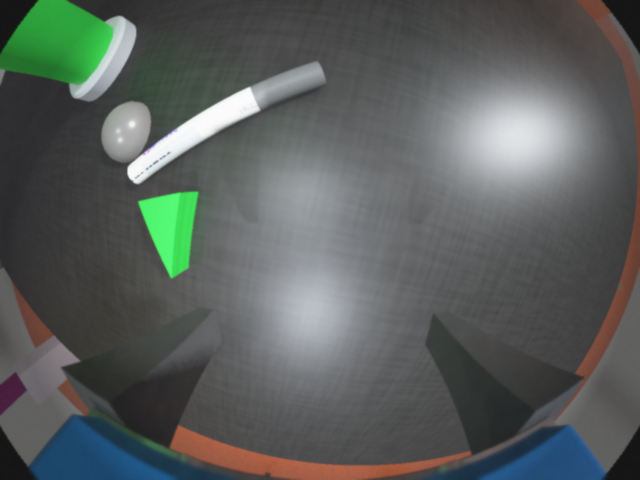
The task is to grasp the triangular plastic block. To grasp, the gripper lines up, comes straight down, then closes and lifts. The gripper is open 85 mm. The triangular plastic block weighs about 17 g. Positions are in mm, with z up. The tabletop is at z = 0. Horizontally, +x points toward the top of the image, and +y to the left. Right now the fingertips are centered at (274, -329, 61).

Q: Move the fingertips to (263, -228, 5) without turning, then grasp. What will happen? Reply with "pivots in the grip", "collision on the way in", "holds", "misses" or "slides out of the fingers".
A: misses
